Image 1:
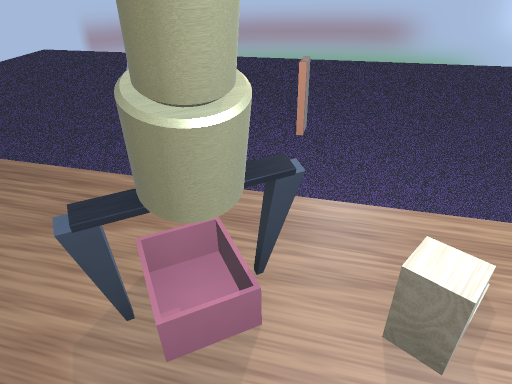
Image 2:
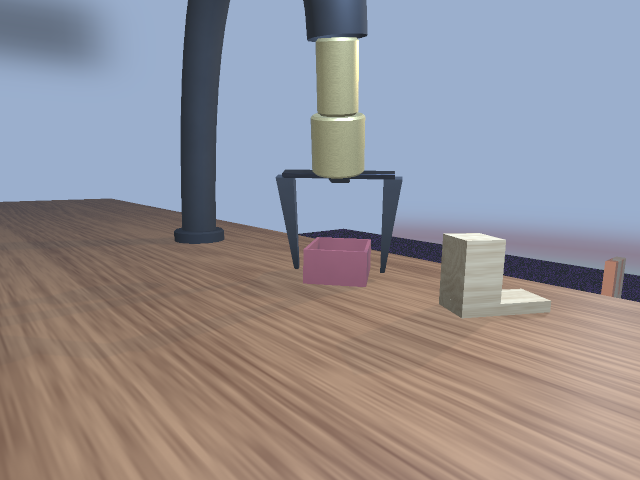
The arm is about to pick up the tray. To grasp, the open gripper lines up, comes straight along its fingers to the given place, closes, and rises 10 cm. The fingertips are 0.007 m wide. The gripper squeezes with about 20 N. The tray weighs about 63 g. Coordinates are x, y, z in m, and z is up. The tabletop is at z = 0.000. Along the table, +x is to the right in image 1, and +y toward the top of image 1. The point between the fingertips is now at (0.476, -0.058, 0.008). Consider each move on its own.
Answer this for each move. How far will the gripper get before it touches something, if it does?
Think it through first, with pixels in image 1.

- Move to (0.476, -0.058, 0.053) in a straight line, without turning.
Path of the gripper's tip: (198, 292) to (191, 251)
Height above the table: 0.008 m to 0.053 m
Nothing is in the way.
Answer: All the way

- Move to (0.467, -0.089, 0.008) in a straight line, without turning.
Path of the gripper's tip: (198, 292) to (180, 325)
Height above the table: 0.008 m to 0.008 m
After 0.024 m, a finger hits the tray at (246, 287).
Answer: About 0.024 m
